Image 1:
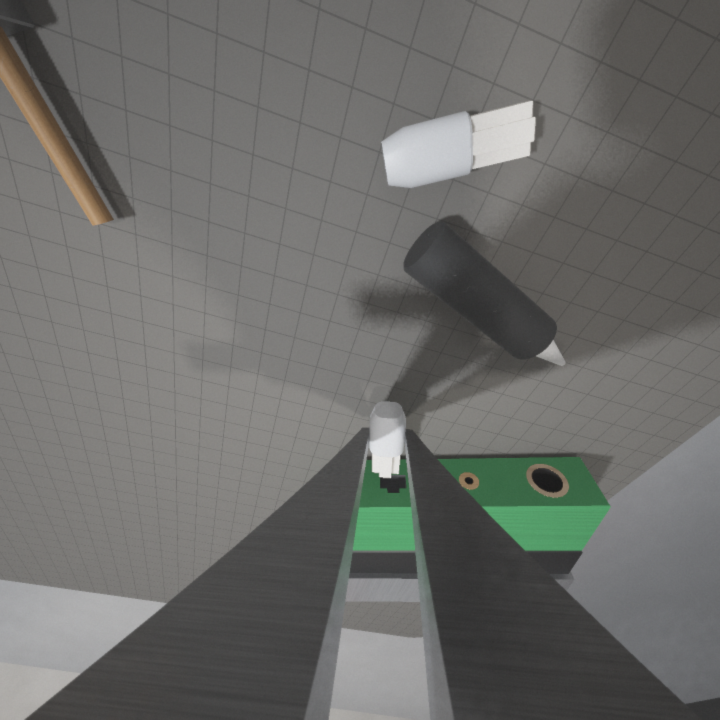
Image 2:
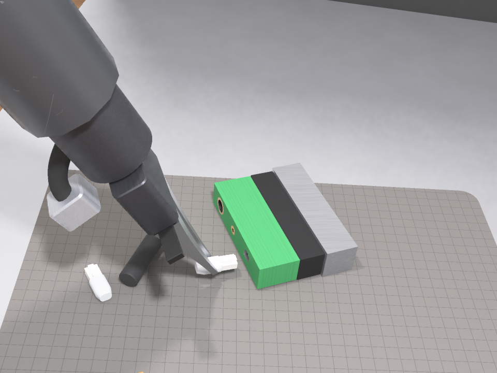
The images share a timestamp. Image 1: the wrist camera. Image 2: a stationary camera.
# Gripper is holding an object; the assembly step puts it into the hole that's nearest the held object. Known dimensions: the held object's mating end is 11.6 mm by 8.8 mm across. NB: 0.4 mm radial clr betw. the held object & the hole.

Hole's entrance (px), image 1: (392, 481)
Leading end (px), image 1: (385, 466)
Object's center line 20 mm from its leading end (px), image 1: (386, 438)
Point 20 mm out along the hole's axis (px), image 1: (392, 454)
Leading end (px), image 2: (235, 261)
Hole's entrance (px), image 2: (246, 256)
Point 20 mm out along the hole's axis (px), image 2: (225, 260)
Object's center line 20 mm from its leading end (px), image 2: (214, 264)
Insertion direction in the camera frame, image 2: [0.93, -0.18, 0.33]
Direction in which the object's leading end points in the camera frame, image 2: [0.94, -0.12, 0.32]
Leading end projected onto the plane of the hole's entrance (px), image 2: (247, 258)
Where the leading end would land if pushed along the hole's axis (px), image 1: (385, 482)
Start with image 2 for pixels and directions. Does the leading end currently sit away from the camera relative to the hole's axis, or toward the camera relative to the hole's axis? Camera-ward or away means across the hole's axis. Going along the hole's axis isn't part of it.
Toward
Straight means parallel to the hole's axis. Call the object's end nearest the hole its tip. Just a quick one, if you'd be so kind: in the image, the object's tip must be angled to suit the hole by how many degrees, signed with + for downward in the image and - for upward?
-3°
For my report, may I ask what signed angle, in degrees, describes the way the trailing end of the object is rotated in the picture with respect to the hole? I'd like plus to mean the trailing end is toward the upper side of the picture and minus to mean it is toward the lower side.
+3°
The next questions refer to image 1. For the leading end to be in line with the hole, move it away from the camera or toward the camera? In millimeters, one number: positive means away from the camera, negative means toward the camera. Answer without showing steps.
1
